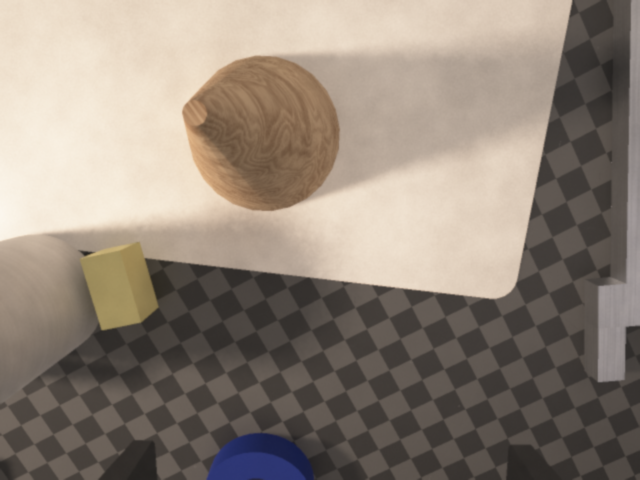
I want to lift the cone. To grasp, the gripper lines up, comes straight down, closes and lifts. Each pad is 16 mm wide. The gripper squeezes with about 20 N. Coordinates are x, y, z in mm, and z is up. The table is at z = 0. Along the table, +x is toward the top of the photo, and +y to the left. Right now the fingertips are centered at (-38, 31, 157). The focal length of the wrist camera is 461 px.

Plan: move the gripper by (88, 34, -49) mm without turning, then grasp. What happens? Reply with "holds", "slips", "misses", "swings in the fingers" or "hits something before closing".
holds
